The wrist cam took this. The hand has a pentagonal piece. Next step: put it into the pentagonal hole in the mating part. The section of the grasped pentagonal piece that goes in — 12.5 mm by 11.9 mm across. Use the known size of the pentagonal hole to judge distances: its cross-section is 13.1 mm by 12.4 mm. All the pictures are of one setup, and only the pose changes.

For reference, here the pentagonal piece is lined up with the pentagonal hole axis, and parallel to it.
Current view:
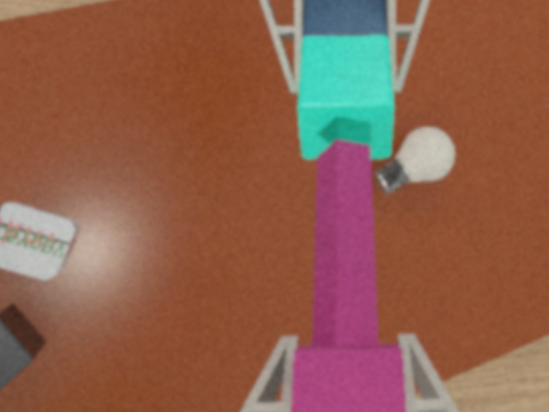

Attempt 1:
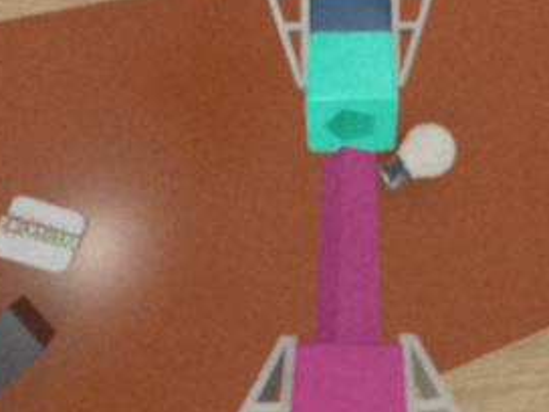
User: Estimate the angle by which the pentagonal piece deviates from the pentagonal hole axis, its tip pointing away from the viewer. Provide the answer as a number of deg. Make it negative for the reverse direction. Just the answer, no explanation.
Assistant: 3

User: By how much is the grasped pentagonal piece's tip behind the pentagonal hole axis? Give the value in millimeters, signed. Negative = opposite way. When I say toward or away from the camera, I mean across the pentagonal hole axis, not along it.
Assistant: -2

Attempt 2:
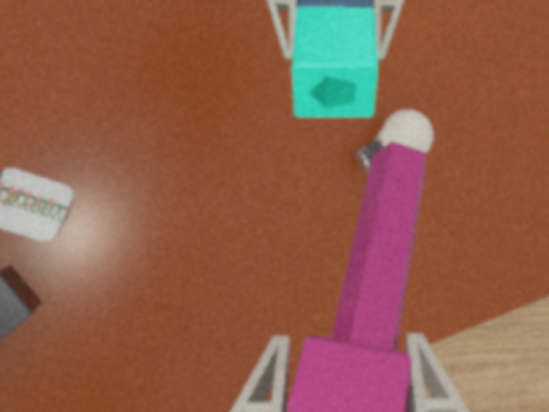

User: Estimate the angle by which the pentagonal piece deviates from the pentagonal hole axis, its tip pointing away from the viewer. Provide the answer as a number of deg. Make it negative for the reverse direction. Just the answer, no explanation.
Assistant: 0

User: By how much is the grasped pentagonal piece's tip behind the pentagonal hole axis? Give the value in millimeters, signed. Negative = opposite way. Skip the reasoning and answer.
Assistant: -8

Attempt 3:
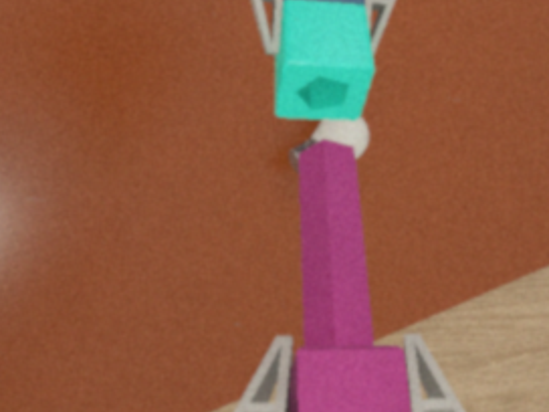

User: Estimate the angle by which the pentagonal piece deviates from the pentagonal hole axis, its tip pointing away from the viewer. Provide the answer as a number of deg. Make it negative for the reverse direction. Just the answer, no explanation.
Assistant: 0

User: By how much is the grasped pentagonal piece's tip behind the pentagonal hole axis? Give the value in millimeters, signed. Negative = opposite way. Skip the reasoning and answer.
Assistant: 0

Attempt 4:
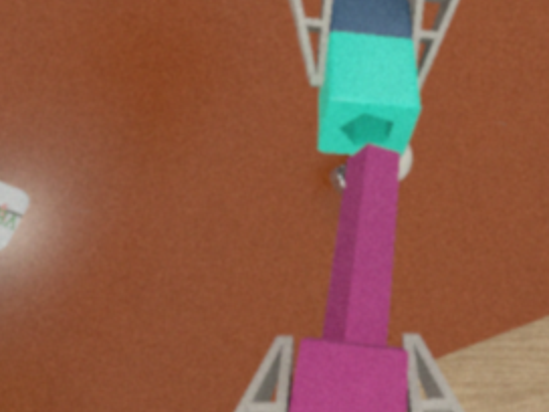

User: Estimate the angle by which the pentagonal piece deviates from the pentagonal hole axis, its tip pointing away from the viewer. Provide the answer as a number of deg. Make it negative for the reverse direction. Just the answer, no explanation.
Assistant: 3

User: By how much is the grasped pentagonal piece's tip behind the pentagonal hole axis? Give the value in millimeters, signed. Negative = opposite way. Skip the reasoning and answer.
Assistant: -1

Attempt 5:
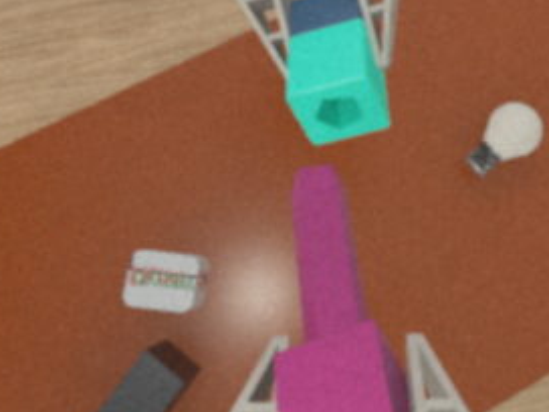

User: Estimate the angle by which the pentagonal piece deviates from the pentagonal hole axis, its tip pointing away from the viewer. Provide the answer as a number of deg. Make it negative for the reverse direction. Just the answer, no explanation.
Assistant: 10

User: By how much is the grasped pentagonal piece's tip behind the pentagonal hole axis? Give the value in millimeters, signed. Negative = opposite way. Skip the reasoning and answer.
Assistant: 1

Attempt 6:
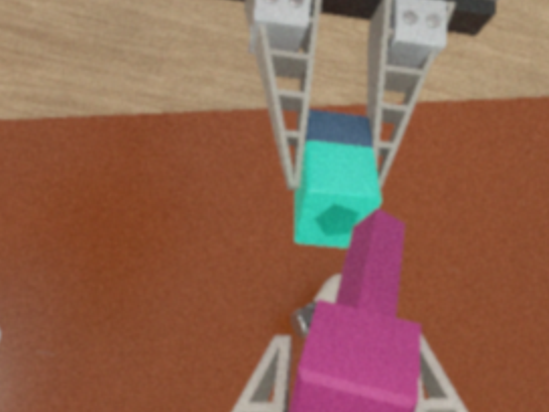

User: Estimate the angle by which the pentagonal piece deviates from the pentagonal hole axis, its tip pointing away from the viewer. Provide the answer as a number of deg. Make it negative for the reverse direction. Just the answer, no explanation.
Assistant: 19

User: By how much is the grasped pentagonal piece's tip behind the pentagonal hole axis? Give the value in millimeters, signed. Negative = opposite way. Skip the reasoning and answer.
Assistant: -19

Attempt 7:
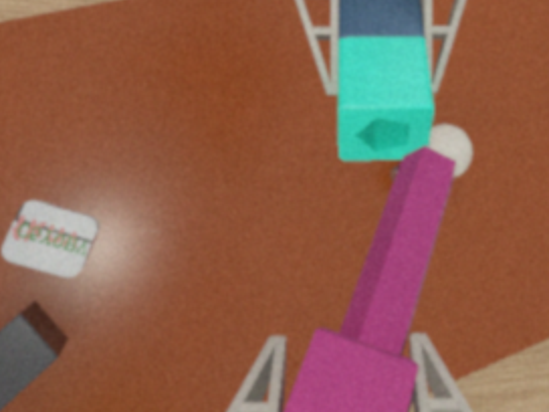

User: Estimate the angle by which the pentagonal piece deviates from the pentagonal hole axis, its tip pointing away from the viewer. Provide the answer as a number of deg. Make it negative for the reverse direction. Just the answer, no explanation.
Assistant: 3
